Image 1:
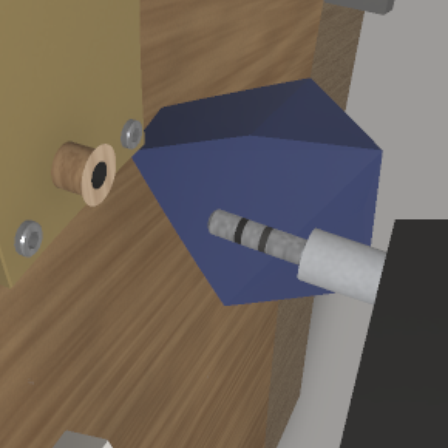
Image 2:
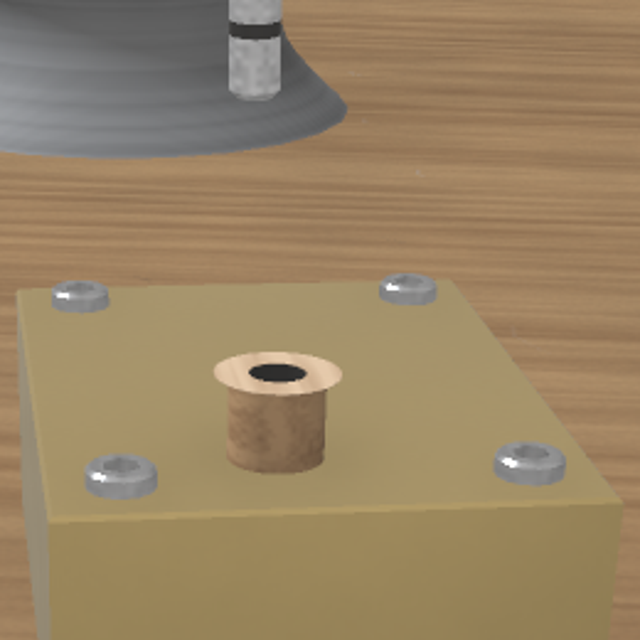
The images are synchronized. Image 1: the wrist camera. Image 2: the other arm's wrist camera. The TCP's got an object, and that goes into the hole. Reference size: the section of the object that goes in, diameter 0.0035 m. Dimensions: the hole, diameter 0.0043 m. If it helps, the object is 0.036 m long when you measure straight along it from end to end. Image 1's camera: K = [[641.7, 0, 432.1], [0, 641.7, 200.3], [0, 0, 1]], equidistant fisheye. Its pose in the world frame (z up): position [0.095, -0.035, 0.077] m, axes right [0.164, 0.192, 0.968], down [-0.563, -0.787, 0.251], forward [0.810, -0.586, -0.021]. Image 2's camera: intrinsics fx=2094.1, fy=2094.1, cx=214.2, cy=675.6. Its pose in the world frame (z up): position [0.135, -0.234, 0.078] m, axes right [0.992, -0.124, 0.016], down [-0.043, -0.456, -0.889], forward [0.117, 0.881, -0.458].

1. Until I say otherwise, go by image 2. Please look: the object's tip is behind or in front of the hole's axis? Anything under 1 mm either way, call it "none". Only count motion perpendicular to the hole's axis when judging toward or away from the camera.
none

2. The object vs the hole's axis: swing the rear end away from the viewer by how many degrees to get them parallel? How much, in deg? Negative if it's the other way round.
3
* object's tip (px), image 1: [211, 220]
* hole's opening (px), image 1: [99, 175]
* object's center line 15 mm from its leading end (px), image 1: [314, 256]
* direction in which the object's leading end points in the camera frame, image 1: [-0.95, -0.31, 0.01]
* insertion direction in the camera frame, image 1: [-0.97, -0.25, 0.02]
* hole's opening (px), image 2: [277, 373]
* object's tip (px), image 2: [254, 96]
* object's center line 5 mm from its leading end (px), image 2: [255, 21]
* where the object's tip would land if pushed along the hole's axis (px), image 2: [247, 374]
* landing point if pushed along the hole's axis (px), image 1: [91, 184]
